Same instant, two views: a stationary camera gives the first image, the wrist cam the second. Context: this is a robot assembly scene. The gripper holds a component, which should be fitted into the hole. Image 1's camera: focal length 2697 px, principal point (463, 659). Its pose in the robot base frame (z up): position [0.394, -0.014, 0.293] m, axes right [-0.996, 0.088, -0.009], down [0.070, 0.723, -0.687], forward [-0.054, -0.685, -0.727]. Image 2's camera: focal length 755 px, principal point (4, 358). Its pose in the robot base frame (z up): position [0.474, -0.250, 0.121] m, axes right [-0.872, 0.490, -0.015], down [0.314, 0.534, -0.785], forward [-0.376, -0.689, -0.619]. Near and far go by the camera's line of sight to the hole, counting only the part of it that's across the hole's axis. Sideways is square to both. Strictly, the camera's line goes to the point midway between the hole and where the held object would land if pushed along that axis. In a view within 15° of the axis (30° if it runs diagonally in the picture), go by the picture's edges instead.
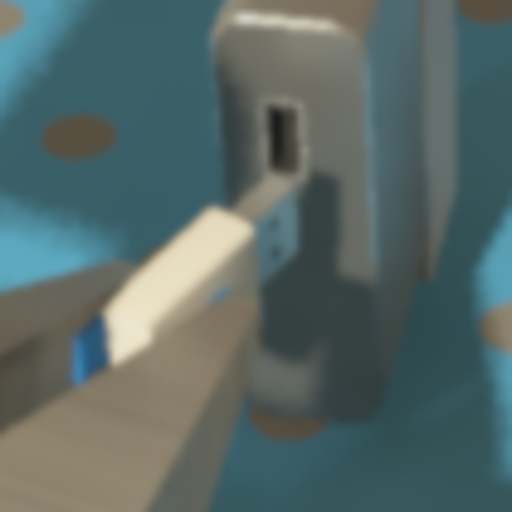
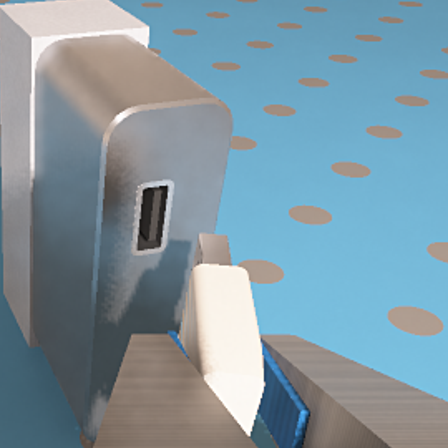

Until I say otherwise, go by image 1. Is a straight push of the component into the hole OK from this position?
No. Swing the component's back end 21 deg right and 9 deg toward the camera, pivoting on its tip. Move the component 3.7 mm left. Then slide it straight in.
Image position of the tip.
(285, 212)
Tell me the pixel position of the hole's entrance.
(283, 140)
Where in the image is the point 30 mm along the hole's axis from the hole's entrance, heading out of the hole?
(237, 267)
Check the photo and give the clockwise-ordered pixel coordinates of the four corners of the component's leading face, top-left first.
(270, 172), (296, 183), (299, 250), (274, 239)
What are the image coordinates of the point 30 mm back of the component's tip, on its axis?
(158, 329)
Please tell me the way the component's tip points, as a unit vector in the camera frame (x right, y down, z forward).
[0.54, -0.63, 0.56]
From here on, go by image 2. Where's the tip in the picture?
(206, 265)
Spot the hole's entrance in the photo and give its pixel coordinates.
(152, 218)
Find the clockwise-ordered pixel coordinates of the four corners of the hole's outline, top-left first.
(142, 188), (168, 184), (160, 247), (136, 251)
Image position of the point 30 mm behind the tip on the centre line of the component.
(219, 386)
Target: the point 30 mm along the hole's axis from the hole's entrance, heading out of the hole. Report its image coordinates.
(234, 313)
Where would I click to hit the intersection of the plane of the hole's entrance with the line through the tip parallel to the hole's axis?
(169, 224)
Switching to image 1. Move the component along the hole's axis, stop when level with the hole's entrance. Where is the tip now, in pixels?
(306, 151)
